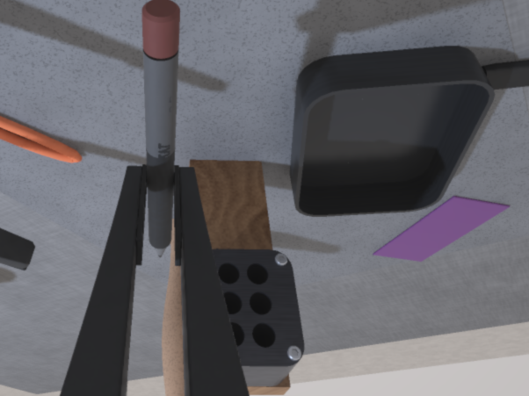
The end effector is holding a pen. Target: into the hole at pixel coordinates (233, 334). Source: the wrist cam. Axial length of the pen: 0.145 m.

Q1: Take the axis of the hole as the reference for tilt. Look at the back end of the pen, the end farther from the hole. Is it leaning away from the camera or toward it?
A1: Away

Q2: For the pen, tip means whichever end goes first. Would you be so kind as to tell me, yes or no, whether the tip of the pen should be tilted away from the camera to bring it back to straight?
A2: Yes

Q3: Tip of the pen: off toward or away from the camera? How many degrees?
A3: Toward, 2°

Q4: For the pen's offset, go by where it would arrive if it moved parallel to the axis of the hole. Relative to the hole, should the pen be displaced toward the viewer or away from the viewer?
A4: Toward the viewer

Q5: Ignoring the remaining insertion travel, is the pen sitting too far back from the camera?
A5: Yes.

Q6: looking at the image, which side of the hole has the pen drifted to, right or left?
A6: left

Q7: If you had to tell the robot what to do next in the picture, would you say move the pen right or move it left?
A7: I'd say move it right.

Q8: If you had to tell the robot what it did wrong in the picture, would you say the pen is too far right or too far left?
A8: I'd say it's too far left.
